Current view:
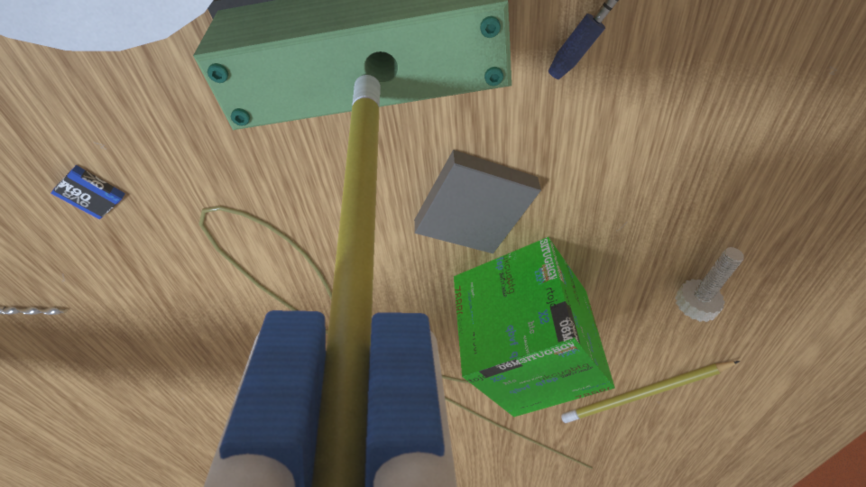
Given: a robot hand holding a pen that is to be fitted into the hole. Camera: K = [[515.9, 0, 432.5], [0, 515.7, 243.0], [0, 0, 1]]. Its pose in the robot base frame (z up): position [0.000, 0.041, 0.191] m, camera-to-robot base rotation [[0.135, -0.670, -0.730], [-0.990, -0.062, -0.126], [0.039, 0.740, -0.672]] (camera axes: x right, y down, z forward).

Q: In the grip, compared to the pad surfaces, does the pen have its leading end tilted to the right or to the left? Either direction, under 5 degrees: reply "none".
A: none
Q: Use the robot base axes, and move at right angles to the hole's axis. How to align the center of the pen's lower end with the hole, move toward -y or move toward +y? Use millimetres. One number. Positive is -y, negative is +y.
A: 3.8
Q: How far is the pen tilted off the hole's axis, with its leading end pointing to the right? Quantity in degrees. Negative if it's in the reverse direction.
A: 0
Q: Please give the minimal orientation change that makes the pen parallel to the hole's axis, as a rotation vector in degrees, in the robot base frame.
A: [0, -2, 0]
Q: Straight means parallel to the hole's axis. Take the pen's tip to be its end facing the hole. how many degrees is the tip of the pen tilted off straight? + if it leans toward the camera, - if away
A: -2°
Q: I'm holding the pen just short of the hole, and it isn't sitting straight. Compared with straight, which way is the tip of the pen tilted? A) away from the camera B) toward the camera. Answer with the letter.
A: A
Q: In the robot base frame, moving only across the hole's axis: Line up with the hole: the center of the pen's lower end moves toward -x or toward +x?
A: +x
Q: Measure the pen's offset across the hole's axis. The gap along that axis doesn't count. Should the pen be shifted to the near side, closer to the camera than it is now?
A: Yes
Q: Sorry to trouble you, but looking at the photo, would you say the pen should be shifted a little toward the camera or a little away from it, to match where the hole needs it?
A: toward
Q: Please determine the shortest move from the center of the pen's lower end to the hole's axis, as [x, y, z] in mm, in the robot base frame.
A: [6.1, -3.8, 0.0]
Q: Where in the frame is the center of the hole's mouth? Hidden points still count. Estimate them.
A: (381, 67)
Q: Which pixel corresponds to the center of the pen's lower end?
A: (367, 85)
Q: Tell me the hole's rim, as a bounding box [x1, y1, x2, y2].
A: [364, 52, 397, 82]
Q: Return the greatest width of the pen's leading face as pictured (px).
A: 19
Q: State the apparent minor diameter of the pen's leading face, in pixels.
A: 17
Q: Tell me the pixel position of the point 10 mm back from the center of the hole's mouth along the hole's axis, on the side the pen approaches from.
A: (380, 85)
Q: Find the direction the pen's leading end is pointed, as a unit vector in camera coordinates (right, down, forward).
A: [-0.05, -0.71, 0.70]
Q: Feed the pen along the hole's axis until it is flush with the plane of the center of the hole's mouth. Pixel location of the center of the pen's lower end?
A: (367, 84)
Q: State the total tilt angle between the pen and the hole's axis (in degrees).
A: 2
